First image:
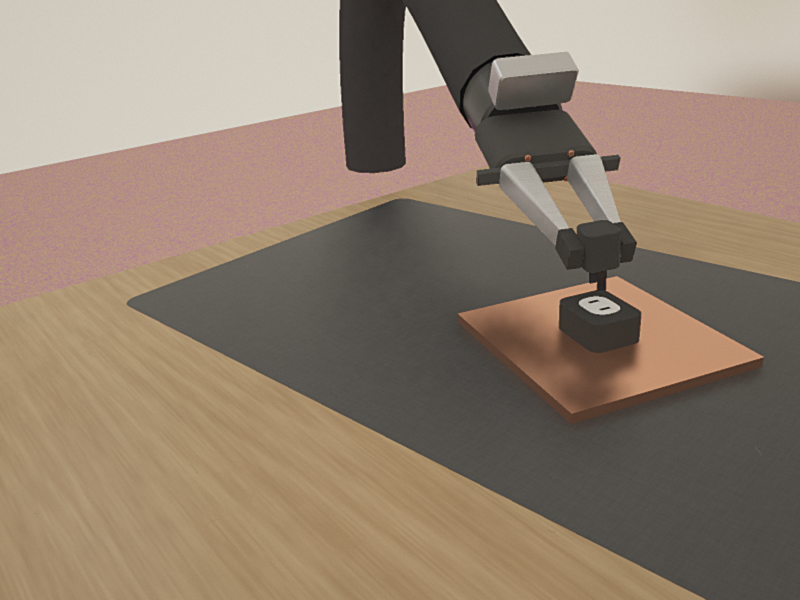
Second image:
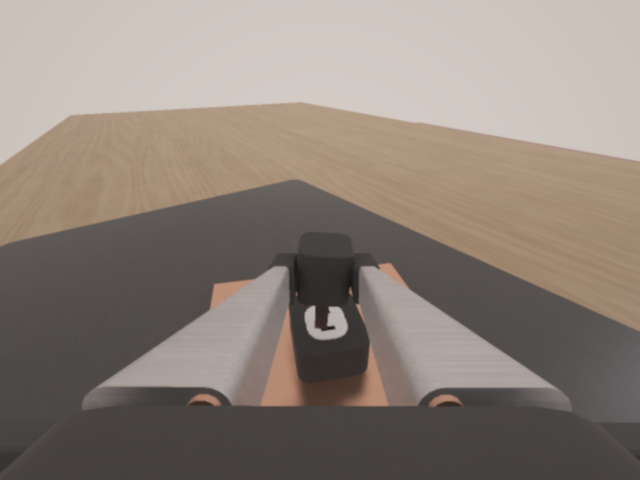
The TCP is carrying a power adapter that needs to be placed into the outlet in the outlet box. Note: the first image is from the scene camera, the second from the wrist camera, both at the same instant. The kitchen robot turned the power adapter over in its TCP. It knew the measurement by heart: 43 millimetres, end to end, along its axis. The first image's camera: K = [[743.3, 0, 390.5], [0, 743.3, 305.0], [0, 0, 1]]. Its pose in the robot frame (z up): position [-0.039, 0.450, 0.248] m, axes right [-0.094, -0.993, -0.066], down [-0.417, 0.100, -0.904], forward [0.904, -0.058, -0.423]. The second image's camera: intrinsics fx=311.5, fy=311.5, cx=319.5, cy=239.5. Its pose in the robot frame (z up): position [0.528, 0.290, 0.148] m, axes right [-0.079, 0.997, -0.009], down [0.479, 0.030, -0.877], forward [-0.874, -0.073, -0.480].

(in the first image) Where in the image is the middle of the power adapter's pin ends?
[597, 286]

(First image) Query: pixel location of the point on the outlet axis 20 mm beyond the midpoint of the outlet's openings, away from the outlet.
[600, 277]

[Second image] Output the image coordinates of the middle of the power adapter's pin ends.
[320, 319]

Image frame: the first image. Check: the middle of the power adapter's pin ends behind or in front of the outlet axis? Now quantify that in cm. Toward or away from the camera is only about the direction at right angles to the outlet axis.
Behind, 0.96 cm

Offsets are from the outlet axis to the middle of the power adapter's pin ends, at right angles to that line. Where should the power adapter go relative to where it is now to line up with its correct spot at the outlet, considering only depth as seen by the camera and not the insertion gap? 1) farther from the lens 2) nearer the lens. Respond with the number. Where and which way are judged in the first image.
2

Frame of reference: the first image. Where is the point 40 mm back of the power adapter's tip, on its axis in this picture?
[598, 232]

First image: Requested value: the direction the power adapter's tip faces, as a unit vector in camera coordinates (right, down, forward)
[0.12, 0.88, 0.47]

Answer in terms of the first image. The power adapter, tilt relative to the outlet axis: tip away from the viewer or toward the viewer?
Away

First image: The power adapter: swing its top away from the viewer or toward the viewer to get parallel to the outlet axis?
Away

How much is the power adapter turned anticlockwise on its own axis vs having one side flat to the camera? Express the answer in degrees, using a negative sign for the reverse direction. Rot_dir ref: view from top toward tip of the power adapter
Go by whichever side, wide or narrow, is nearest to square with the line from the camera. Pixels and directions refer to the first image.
+24

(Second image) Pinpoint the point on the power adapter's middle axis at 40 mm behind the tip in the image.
[325, 249]

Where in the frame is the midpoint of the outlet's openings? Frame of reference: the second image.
[325, 320]

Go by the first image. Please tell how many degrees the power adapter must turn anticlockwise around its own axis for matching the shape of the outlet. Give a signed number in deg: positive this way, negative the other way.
+12

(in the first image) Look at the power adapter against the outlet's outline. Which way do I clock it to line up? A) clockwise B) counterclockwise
B

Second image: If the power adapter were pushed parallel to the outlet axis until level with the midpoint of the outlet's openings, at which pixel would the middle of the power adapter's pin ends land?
[320, 332]

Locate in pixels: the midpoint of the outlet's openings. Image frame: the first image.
[599, 305]

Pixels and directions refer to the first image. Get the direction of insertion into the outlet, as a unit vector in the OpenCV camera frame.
[0.07, 0.90, 0.42]

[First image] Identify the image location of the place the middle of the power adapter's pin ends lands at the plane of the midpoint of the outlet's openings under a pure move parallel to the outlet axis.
[597, 298]

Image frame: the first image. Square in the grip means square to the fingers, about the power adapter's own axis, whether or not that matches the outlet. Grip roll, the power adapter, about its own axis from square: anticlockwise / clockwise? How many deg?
0°

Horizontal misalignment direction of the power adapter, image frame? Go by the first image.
left

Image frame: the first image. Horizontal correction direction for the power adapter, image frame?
right

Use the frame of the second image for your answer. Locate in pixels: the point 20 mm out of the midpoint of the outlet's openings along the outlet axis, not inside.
[325, 290]
